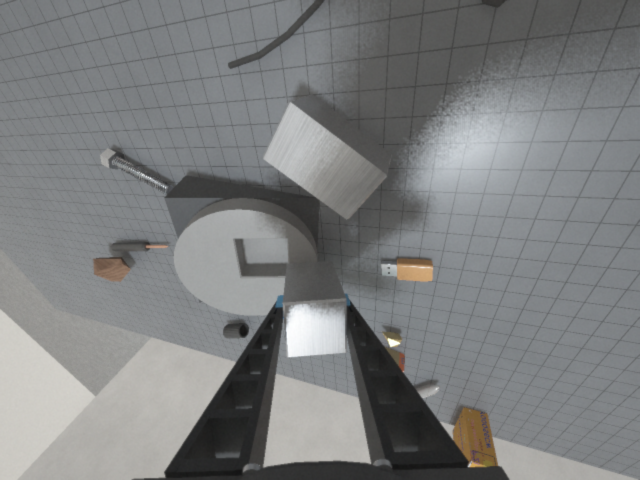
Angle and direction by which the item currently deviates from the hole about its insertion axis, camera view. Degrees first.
3° counterclockwise
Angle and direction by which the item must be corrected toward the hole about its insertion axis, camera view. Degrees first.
3° clockwise
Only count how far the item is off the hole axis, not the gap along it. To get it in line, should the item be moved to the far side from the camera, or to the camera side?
To the camera side, 15.9 mm.
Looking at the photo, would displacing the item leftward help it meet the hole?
Yes
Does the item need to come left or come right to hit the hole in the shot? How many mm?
Left, 39.1 mm
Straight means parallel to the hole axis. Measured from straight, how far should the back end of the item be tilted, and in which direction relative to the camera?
21°, away from the camera
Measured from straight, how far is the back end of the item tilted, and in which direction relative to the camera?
21°, toward the camera
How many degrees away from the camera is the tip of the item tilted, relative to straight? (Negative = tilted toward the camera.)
21°
